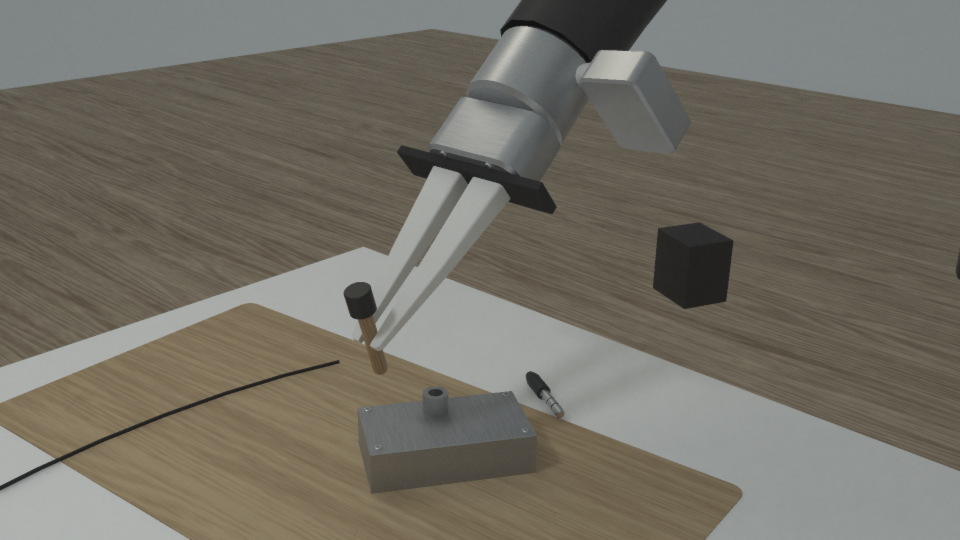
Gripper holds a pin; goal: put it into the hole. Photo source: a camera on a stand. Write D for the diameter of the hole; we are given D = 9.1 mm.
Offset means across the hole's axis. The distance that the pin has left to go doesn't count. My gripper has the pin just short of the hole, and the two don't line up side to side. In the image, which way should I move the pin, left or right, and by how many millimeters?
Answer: Right, 31 mm
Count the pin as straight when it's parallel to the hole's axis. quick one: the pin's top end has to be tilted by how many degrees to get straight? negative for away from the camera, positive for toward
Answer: -13°
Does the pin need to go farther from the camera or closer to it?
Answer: Farther from the camera, by 28 mm.
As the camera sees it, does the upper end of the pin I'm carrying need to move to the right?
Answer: Yes
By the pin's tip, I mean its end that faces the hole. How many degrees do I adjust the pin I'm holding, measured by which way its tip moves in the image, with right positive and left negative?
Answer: -11°
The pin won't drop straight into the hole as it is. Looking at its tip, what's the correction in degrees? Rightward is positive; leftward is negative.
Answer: -11°
